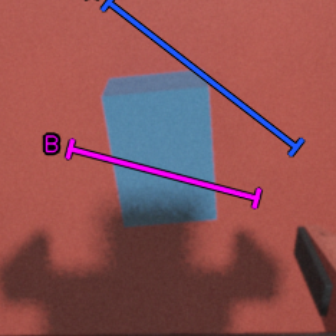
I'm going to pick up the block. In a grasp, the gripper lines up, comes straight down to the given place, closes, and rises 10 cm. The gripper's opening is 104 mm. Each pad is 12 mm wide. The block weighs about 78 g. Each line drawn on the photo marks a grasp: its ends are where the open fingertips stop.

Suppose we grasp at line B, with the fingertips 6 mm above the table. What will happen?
It's held firmly, and lifts cleanly.
